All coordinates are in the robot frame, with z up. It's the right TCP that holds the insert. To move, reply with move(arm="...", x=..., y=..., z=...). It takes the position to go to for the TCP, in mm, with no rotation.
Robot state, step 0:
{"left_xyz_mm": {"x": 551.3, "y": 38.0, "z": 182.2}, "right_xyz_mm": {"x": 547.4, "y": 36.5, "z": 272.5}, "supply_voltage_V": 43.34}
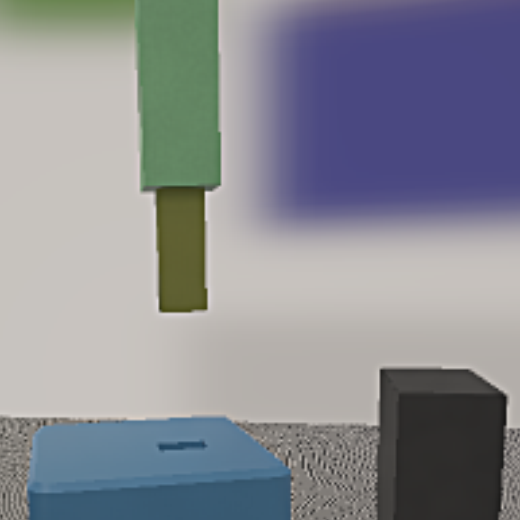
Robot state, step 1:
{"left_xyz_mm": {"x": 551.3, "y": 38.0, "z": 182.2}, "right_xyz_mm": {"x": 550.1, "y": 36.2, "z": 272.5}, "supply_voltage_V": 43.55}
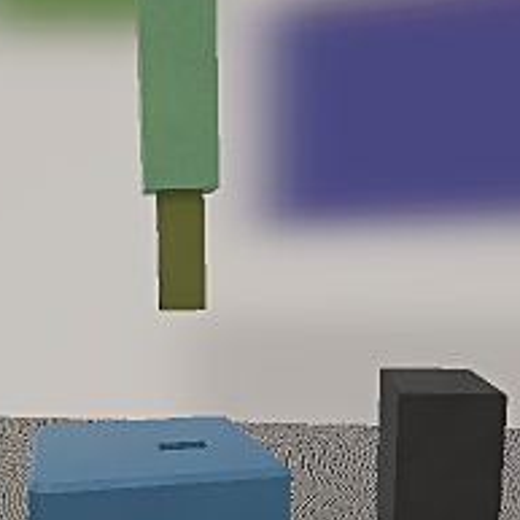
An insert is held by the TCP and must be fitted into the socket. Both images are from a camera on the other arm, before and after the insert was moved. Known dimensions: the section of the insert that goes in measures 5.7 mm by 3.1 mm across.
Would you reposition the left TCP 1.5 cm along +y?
move(arm="left", x=551.3, y=53.0, z=182.2)
